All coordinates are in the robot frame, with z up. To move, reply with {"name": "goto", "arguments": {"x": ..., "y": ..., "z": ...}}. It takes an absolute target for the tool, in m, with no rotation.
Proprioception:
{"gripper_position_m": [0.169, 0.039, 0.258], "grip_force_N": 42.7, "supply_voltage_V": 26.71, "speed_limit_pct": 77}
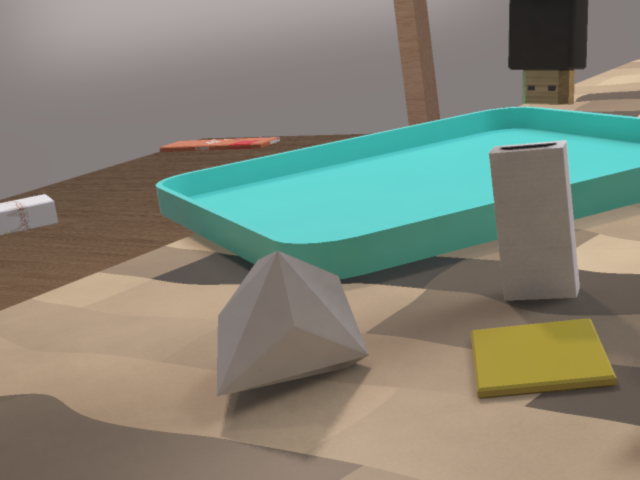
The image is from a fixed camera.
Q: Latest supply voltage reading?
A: 26.71 V
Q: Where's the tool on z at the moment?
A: 0.258 m
